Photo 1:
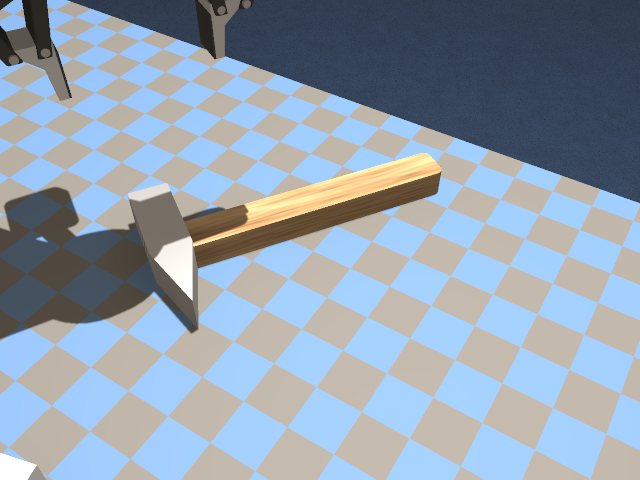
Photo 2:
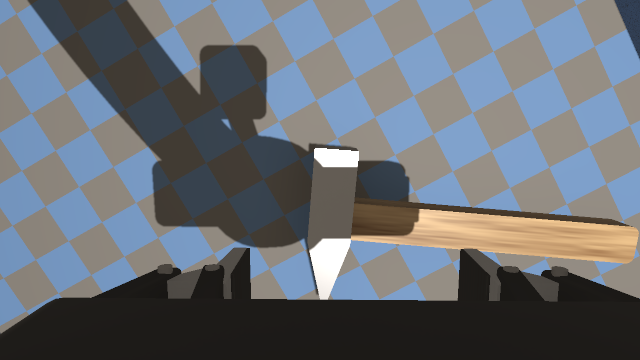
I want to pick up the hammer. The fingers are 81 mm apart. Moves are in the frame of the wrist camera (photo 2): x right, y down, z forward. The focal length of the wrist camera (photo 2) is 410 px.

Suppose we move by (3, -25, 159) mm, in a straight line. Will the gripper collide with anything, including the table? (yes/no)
yes
